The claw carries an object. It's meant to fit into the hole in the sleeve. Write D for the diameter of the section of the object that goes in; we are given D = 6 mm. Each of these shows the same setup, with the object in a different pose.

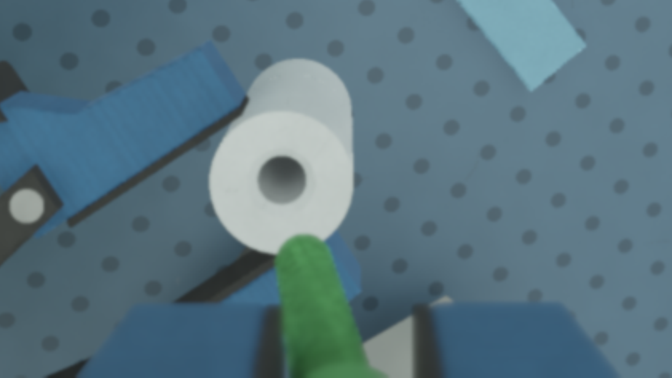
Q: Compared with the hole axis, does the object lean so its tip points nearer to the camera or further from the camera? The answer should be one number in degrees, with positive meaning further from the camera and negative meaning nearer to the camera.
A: +5

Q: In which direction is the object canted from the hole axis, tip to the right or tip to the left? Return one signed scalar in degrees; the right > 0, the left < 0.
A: -5
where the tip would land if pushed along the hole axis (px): (312, 182)

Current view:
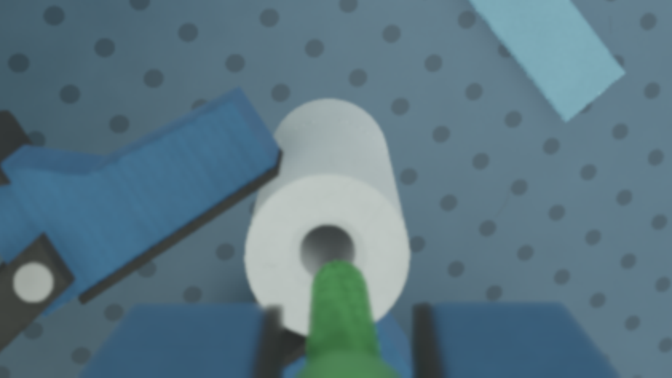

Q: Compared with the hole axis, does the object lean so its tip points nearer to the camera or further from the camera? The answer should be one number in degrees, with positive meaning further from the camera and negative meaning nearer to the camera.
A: +9

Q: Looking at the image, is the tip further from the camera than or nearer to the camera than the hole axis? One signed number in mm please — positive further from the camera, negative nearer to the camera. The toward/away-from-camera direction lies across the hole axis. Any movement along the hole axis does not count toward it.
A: -1

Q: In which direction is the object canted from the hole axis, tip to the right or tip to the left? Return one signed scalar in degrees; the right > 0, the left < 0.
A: 0
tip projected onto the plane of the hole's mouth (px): (338, 248)

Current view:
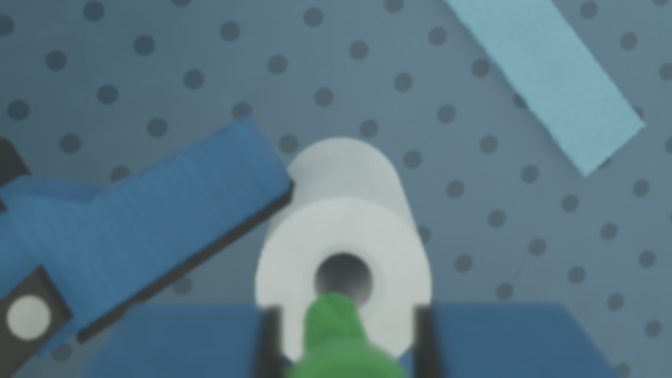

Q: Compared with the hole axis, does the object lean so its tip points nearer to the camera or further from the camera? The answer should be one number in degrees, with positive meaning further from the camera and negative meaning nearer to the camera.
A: +10

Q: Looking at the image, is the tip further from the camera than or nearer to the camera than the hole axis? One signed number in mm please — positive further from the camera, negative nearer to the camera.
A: +2

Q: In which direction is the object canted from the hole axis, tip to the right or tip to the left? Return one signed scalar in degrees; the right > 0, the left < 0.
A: -2
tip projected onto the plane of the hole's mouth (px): (331, 306)

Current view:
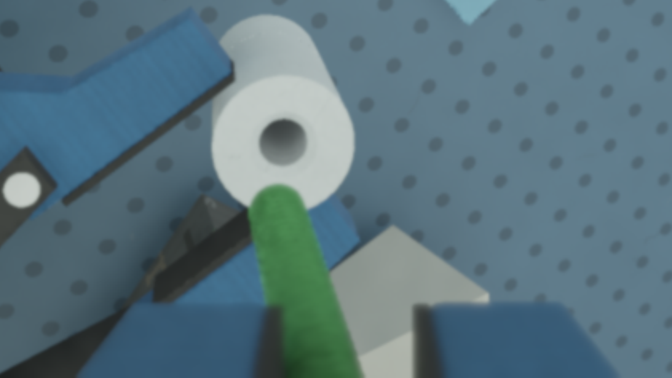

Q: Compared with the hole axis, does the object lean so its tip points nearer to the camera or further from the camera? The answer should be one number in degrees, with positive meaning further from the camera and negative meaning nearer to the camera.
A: -2

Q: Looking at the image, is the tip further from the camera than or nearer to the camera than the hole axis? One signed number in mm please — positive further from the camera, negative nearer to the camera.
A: -3

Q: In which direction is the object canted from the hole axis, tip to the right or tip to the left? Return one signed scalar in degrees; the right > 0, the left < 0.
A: -2
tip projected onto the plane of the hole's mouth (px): (261, 124)

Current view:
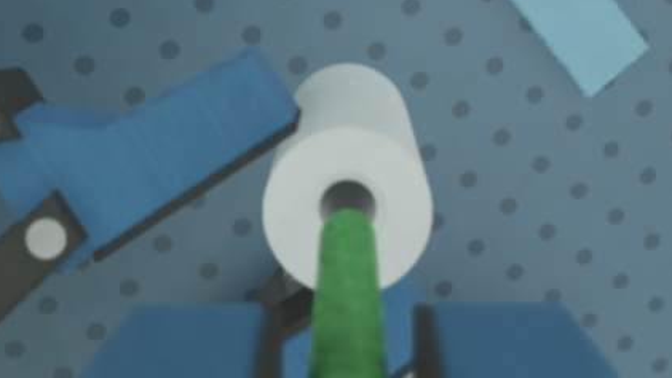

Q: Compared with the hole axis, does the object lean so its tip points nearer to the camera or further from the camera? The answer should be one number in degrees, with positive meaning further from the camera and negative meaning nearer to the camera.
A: 0

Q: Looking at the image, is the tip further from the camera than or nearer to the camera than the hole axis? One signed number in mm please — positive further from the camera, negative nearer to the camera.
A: 0

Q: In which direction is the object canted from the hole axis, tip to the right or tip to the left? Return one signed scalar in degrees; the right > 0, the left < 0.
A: 0
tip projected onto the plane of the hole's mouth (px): (347, 211)

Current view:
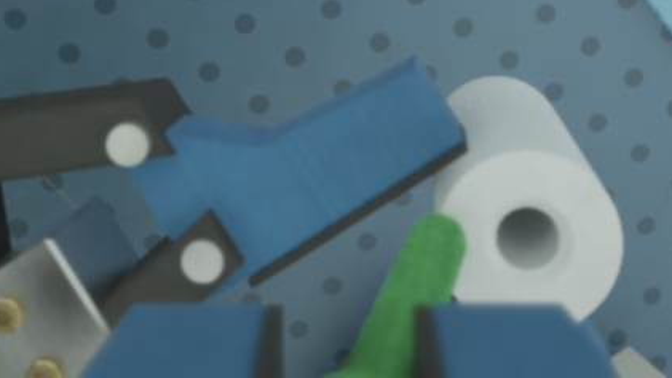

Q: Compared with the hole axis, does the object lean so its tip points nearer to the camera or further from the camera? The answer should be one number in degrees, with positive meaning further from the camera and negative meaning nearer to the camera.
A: +2

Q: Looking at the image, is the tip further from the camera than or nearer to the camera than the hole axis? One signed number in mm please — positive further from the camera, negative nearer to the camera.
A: -2

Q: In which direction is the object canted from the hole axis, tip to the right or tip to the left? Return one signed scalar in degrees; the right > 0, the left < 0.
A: +8
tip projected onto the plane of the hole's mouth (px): (438, 238)

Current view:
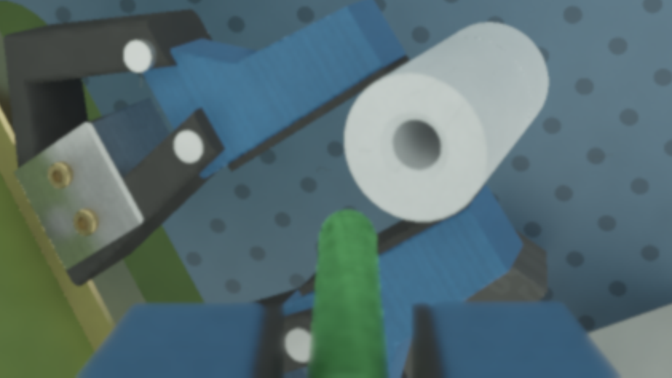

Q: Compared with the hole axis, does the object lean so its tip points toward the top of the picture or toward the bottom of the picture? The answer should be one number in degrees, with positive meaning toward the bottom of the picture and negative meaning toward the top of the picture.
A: +2

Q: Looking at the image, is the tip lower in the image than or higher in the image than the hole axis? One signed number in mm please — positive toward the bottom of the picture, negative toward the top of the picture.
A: +3

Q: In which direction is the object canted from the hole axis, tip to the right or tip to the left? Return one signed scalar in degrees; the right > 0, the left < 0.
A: -21
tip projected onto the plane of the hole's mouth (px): (418, 168)
